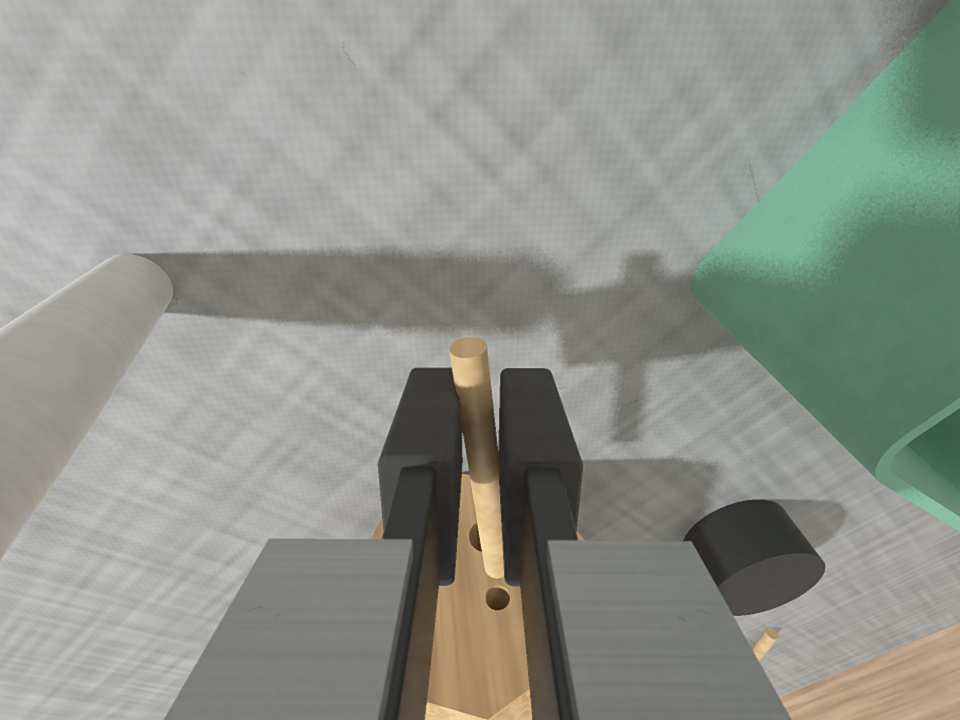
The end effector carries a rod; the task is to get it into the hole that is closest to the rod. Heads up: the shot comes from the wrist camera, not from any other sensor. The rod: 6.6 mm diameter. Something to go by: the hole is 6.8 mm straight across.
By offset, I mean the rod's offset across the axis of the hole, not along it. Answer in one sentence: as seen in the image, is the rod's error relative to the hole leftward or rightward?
Its error is rightward.
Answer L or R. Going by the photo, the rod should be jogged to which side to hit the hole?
L
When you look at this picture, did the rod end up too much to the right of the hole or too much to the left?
right
